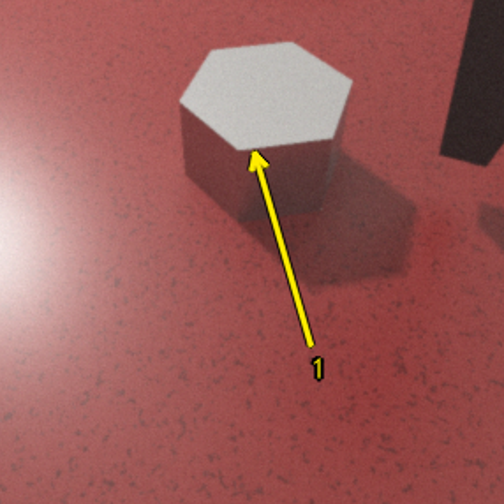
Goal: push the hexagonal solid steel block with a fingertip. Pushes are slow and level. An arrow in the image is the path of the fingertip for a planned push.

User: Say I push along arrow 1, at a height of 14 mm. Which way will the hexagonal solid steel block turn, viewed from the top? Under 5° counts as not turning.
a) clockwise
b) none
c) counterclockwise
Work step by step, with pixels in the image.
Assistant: The push goes from (310, 344) to (254, 153).
In the image, it goes mostly up.
The center of mass is at (265, 129).
The push's line passes left of the center of mass.
Pushing up, left of the center of mass, turns it clockwise.
Answer: a
